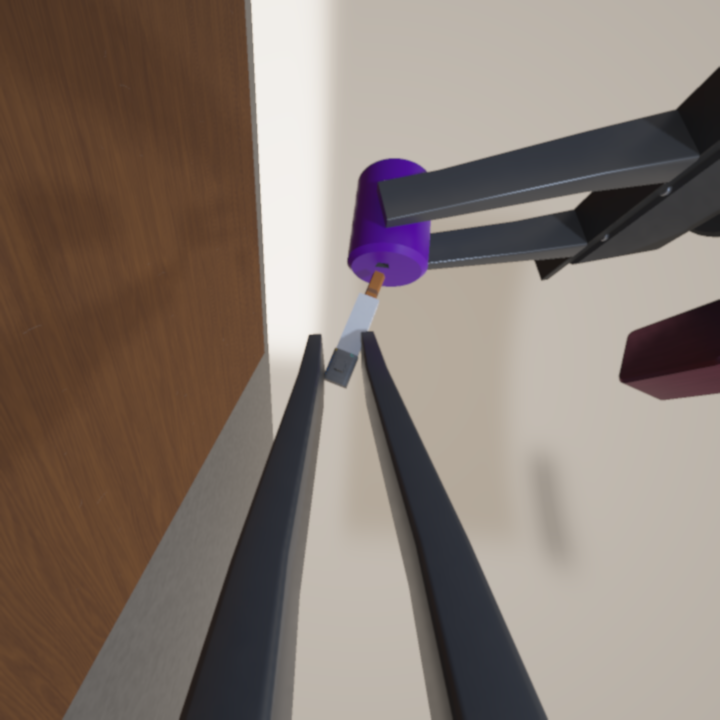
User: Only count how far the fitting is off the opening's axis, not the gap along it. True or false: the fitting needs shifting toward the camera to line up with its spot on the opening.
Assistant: True
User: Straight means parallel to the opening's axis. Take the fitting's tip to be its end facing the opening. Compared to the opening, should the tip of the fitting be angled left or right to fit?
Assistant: Left.
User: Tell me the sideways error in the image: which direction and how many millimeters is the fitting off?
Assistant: Left, 1.0 mm
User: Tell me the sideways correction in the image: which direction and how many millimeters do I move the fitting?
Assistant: Right, 1.0 mm
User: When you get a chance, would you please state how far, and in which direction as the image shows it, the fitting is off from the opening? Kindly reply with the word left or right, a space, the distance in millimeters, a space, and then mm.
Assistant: left 1.0 mm
